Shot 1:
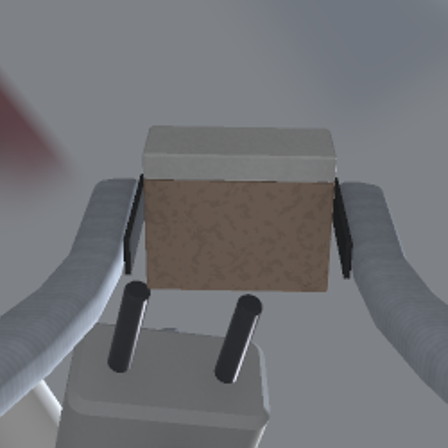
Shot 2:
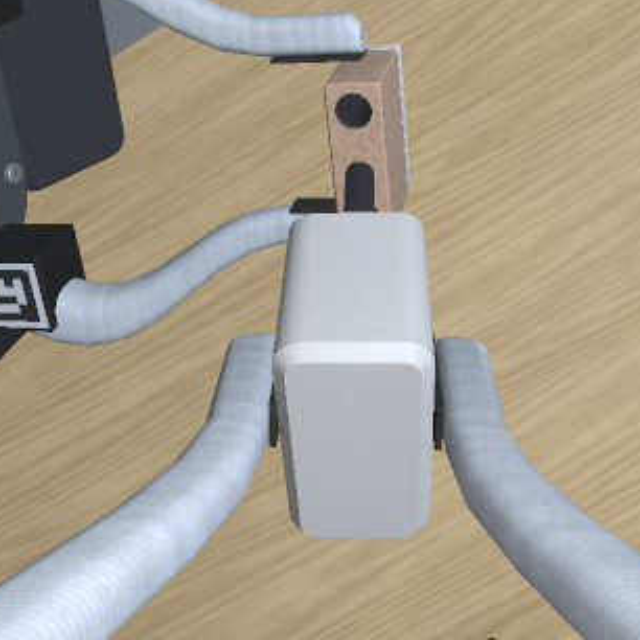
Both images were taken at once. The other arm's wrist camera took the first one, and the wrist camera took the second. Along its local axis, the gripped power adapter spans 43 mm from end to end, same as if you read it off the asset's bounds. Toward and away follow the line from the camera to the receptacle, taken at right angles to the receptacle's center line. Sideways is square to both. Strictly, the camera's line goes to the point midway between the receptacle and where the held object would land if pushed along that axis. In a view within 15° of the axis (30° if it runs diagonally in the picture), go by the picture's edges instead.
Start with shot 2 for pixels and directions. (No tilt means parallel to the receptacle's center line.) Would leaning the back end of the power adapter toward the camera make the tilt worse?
No
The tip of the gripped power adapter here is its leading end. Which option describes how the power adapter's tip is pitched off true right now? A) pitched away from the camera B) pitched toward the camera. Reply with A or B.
B
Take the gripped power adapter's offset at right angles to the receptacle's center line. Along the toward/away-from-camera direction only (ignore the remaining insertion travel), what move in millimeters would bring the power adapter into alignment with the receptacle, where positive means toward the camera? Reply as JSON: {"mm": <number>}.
{"mm": 5.8}
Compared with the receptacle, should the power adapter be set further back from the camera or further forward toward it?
Further forward
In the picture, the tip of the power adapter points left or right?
left
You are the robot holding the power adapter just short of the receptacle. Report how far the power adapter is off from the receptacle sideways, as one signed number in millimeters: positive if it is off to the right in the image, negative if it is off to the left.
+3.8 mm
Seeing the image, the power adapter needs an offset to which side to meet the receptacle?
The left
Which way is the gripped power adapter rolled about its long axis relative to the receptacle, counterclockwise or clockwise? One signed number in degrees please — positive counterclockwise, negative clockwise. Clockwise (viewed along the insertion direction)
-5
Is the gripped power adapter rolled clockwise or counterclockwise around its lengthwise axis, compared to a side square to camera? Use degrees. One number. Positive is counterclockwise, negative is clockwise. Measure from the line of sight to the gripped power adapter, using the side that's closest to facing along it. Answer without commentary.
+2
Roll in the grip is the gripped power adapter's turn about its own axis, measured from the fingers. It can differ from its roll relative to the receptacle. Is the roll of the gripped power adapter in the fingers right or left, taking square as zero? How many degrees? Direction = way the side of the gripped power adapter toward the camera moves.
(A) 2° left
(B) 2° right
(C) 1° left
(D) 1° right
A
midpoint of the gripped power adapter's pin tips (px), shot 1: (195, 296)
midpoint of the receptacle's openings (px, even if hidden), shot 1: (237, 272)
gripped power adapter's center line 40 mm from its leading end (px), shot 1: (151, 440)
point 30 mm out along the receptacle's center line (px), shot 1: (235, 415)
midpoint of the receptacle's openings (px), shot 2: (358, 166)
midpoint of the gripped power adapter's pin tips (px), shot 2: (361, 219)
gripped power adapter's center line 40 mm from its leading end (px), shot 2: (356, 433)
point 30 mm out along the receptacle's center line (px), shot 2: (316, 257)
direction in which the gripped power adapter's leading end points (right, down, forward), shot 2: [0.02, -0.55, 0.83]
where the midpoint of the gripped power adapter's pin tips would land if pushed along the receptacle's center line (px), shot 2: (367, 204)
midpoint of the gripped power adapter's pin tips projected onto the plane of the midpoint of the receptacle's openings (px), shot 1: (195, 268)
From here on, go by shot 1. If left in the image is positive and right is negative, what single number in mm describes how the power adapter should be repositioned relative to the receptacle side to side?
-6.9 mm
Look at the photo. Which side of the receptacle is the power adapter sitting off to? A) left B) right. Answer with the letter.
A
